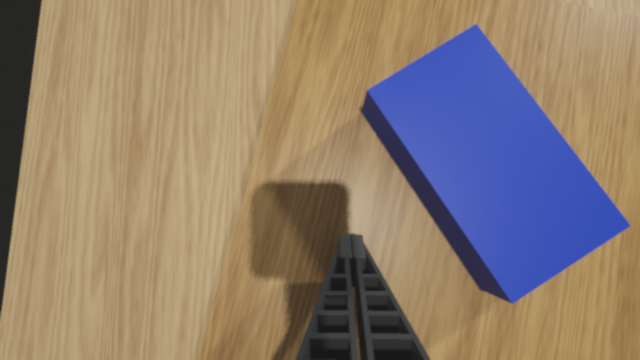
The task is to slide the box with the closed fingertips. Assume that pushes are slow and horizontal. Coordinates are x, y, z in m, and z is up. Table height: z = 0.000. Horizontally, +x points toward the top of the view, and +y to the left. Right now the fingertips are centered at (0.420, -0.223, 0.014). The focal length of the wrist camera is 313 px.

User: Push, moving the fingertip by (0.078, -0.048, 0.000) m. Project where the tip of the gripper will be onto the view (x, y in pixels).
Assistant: (436, 102)

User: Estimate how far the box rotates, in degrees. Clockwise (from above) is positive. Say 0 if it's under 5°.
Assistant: 30

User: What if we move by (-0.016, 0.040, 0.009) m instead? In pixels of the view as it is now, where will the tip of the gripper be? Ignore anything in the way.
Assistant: (268, 284)

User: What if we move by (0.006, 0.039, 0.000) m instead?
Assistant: (273, 237)

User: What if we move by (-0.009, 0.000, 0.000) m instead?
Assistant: (350, 267)
